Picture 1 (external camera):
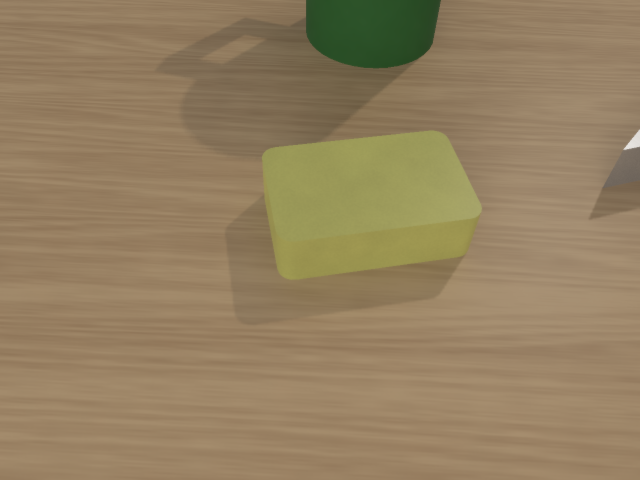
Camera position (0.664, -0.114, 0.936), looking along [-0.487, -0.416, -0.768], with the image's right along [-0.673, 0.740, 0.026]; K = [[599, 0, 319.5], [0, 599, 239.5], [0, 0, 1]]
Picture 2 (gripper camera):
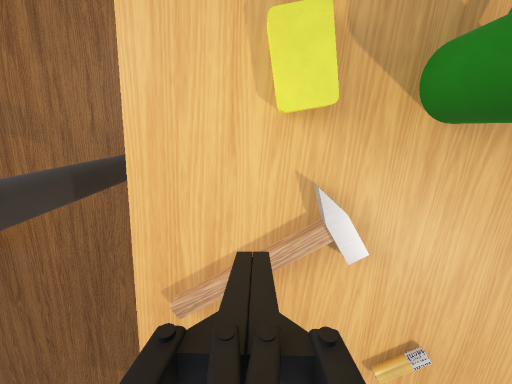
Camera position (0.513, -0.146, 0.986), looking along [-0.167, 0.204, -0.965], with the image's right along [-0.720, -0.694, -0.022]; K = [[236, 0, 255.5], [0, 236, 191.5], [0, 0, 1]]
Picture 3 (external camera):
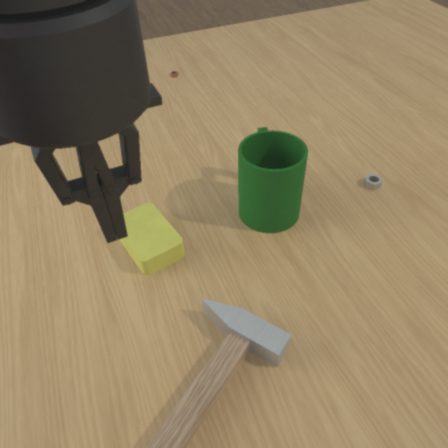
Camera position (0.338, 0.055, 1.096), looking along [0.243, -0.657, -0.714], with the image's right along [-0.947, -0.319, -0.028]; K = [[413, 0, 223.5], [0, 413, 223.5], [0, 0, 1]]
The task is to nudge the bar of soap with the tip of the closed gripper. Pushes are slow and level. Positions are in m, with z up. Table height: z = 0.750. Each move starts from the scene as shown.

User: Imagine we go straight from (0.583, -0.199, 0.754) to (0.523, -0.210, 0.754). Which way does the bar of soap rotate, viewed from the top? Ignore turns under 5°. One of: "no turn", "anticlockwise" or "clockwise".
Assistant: clockwise

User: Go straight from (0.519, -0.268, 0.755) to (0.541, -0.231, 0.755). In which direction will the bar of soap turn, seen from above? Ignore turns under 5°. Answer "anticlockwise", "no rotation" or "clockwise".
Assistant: anticlockwise

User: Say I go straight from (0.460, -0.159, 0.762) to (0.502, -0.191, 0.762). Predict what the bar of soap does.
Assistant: It slides along with almost no turn.

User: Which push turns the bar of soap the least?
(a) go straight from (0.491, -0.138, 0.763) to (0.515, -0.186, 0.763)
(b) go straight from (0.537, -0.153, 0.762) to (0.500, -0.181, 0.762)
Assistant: (a)

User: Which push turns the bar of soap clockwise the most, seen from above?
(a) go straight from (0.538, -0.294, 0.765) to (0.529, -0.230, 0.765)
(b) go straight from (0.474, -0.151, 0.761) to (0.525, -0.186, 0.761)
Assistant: (b)
